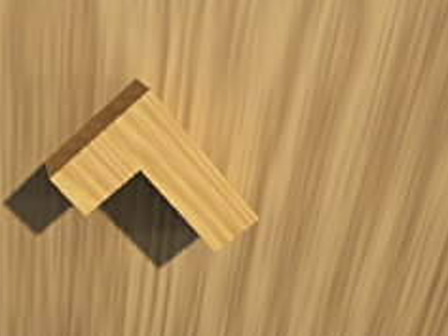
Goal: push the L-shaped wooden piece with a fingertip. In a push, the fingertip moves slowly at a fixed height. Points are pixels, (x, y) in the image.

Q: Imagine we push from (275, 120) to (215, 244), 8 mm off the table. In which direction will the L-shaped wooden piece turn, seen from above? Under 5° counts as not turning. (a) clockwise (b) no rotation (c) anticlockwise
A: a
